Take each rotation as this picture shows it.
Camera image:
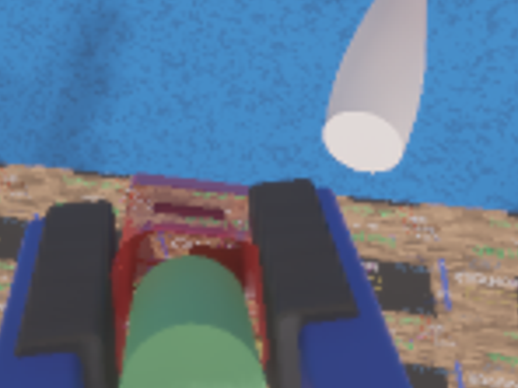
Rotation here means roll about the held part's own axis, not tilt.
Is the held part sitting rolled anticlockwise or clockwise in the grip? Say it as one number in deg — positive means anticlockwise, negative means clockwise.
-12

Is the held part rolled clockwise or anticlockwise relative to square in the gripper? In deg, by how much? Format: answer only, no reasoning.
Clockwise, 12°
